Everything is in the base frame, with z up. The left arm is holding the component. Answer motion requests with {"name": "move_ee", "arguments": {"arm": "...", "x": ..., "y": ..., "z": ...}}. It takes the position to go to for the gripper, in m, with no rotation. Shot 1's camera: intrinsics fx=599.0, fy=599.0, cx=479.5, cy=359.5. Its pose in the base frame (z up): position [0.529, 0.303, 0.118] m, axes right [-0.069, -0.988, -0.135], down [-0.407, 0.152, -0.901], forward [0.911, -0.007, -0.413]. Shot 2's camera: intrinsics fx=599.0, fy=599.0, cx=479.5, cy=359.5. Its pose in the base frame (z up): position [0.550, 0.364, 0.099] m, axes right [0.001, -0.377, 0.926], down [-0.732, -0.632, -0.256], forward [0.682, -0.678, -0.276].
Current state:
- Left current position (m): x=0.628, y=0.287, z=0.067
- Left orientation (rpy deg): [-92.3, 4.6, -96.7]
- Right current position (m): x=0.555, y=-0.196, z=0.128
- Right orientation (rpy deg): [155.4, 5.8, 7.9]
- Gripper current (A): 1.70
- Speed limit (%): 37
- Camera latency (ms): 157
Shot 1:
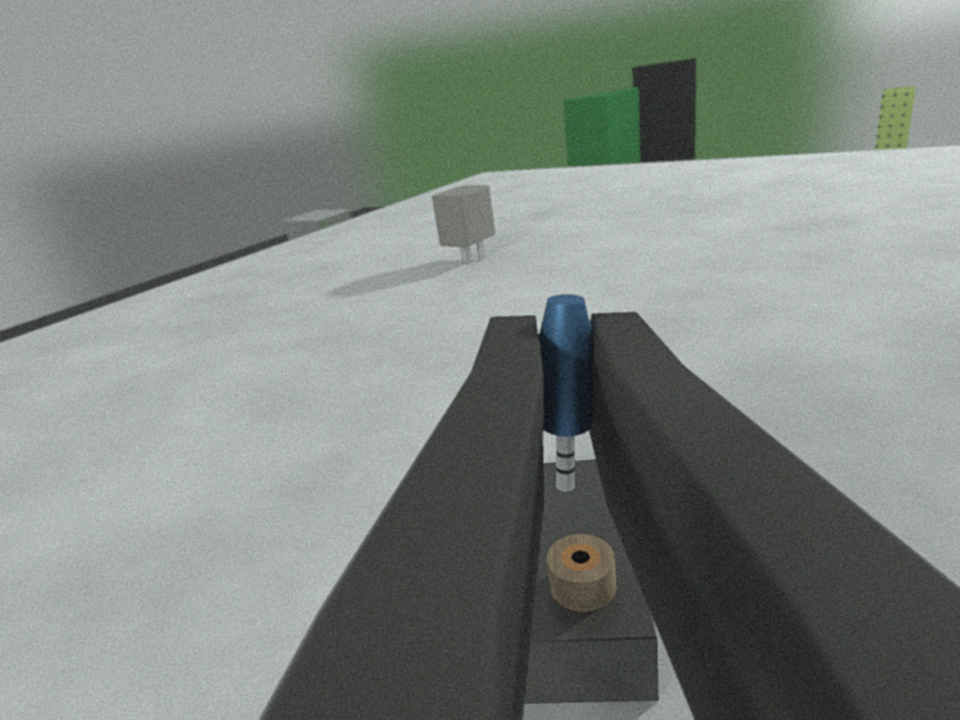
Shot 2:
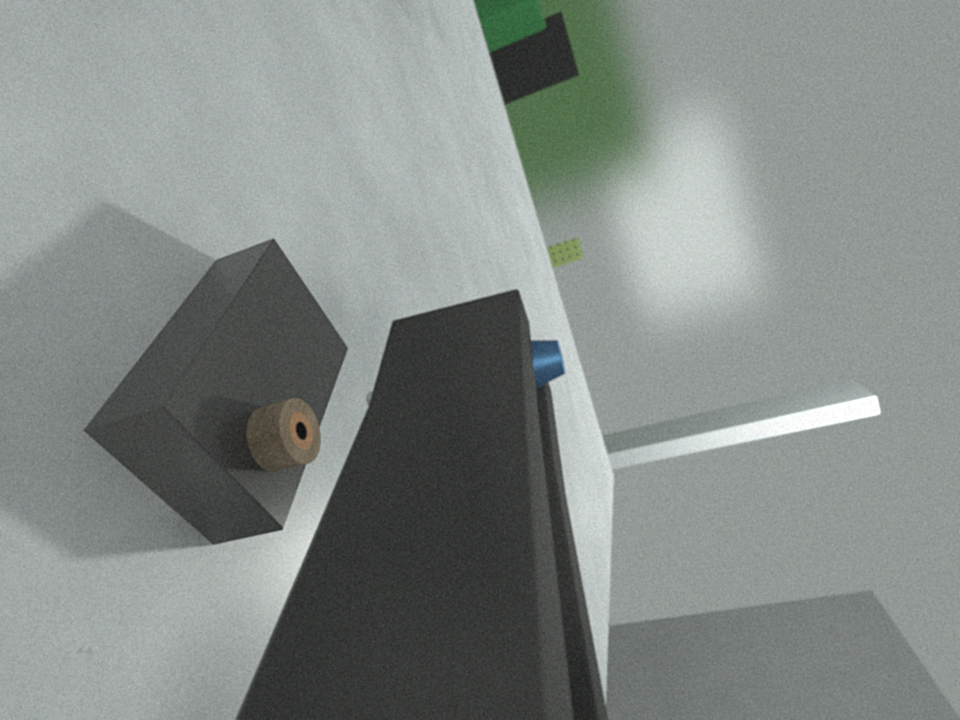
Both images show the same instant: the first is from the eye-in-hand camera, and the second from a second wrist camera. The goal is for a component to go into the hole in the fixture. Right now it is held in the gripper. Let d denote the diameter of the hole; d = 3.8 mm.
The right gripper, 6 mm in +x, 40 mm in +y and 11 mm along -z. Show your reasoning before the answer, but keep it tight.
Now at x=0.555, y=-0.196, z=0.128
Move by x=0.006, y=0.040, z=-0.011
x: 0.555 + 0.006 = 0.561
y: -0.196 + 0.040 = -0.156
z: 0.128 - 0.011 = 0.117
Answer: {"name": "move_ee", "arguments": {"arm": "right", "x": 0.561, "y": -0.156, "z": 0.117}}
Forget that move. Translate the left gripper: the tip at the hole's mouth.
{"name": "move_ee", "arguments": {"arm": "left", "x": 0.626, "y": 0.285, "z": 0.051}}
